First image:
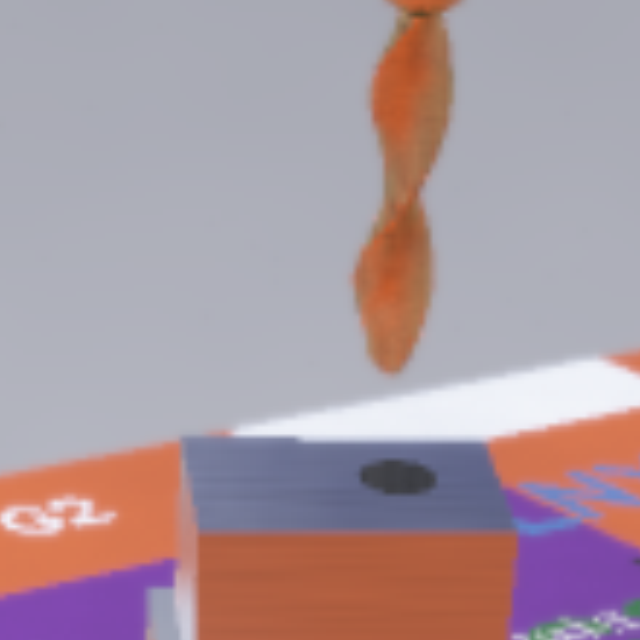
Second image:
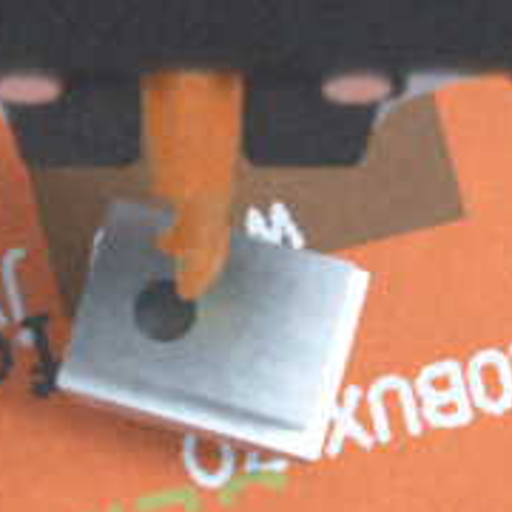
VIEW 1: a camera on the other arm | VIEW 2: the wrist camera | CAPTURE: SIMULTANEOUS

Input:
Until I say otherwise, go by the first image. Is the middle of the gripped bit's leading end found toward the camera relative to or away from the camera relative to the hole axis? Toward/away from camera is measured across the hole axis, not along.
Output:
toward

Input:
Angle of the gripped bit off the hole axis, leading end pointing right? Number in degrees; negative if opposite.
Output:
-1

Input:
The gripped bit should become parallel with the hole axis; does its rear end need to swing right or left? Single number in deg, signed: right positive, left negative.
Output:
-1

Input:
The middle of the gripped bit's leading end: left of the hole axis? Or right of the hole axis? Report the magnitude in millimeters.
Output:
2 mm left

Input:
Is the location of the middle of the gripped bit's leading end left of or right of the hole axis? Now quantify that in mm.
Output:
2 mm left

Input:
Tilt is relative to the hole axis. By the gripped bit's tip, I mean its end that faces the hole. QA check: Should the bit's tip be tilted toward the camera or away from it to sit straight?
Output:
The tip should be tilted 6° toward the camera.

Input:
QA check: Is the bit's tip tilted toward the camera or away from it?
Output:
The tip is tilted 6° away from the camera.
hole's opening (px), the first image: x=398, y=477
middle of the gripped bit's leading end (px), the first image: x=385, y=354
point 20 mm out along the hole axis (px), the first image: x=411, y=305
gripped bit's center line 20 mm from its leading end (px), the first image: x=402, y=181
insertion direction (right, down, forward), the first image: [-0.09, 0.85, 0.53]
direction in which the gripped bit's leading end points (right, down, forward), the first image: [-0.11, 0.78, 0.62]
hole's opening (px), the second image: x=164, y=310
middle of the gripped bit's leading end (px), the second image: x=191, y=268
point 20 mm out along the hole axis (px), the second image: x=157, y=288
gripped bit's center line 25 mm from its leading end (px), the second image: x=191, y=205
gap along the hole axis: 16 mm
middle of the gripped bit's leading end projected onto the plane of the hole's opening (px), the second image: x=195, y=287
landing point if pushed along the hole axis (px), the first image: x=375, y=494

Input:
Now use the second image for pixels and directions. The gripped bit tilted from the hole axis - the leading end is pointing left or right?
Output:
left

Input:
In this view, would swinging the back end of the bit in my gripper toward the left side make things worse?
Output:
No
